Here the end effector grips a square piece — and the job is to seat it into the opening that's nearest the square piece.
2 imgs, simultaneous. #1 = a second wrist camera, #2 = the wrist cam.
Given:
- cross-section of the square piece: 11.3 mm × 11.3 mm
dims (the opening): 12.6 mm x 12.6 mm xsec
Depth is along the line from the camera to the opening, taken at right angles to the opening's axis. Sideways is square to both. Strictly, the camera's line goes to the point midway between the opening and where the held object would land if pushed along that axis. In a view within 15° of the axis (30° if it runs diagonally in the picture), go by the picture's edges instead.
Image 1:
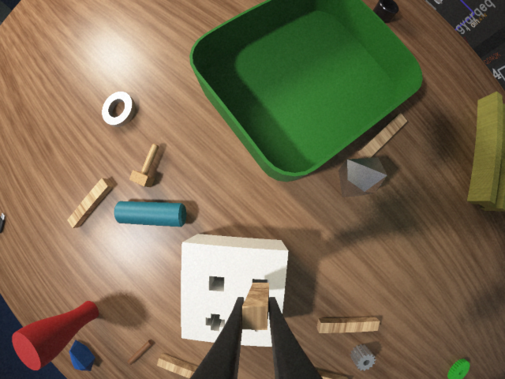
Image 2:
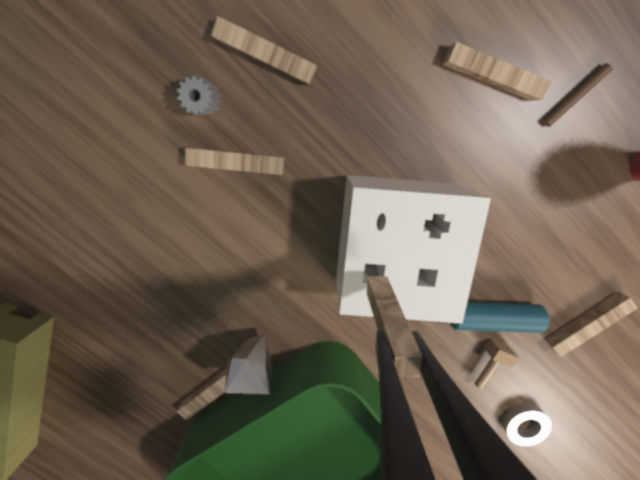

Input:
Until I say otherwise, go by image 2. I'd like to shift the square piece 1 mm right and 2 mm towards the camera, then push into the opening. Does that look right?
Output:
Not yet. Swing the square piece's back end 9° towards the camera, pivoting on its tip. Twist it 4° clockwise, as seen from its back end. Then make that move, and push it straight in.

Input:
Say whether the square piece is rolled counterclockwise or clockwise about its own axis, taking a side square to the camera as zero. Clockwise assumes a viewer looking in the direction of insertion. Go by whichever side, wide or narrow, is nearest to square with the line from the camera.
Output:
clockwise

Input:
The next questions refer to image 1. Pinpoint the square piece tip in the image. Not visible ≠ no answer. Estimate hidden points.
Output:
(260, 290)

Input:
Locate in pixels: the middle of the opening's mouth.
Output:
(260, 287)

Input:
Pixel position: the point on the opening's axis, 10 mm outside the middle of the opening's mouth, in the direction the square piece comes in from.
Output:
(260, 291)

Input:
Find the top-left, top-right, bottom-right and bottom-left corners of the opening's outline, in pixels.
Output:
(252, 278), (269, 279), (268, 295), (251, 294)

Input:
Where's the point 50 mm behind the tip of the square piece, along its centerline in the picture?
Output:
(256, 310)

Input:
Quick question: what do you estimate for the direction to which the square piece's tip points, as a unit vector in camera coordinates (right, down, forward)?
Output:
[0.06, 0.16, 0.99]

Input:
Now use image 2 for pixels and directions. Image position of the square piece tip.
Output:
(376, 285)

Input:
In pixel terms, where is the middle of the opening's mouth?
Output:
(374, 273)

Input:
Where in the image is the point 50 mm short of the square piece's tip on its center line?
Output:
(398, 344)

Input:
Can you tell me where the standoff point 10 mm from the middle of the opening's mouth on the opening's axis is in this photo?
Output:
(376, 280)

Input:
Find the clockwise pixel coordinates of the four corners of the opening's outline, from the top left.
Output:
(365, 263), (385, 264), (383, 284), (362, 282)

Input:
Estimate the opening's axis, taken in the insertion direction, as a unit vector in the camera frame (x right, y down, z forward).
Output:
[0.02, -0.31, 0.95]

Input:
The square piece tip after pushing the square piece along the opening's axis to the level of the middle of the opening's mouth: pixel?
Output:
(373, 276)

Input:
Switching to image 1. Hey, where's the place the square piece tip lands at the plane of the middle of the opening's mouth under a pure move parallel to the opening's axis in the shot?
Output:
(260, 285)
